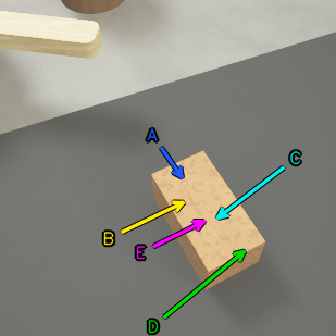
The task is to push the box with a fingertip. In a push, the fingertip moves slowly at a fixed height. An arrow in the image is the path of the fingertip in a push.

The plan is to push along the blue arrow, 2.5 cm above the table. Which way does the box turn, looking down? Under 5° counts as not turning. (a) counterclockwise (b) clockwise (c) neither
c
